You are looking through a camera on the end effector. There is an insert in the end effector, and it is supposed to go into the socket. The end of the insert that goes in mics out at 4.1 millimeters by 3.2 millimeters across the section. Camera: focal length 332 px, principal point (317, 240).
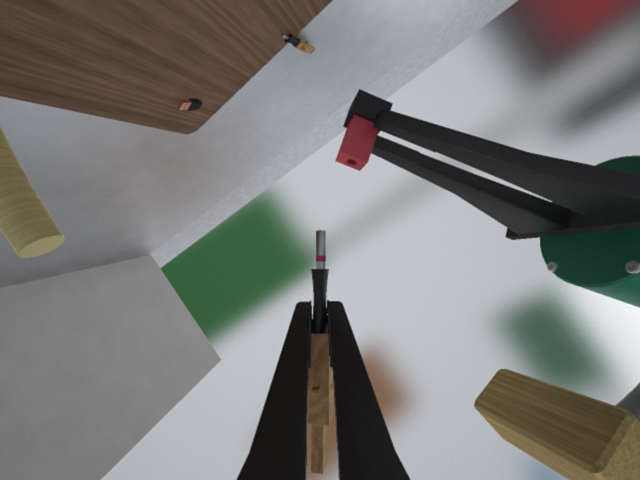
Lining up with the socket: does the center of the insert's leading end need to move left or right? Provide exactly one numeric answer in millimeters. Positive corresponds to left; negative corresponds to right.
-2
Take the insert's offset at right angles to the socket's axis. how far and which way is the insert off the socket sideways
2 mm left
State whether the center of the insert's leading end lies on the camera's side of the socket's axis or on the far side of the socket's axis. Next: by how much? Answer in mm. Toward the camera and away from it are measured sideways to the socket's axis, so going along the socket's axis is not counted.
1 mm to the far side
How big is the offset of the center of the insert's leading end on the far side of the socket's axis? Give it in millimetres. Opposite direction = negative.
1
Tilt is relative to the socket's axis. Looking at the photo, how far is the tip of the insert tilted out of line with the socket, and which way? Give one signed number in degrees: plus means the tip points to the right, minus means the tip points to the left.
-19°
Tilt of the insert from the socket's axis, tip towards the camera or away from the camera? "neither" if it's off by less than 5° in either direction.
neither
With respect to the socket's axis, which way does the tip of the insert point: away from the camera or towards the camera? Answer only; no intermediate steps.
Towards
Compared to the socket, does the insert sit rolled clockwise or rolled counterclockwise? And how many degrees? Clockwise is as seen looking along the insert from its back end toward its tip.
Can't tell exactly from this view: somewhere between 3° clockwise and 38° counterclockwise. I'd look again from closer, or from another side.
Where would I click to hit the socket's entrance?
(350, 161)
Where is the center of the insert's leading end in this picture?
(320, 230)
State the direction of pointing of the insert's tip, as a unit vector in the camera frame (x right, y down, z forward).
[0.00, -1.00, 0.08]
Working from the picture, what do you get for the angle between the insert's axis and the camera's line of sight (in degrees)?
84
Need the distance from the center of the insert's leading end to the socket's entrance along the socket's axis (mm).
28
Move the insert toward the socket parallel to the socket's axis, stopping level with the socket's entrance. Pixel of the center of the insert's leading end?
(344, 161)
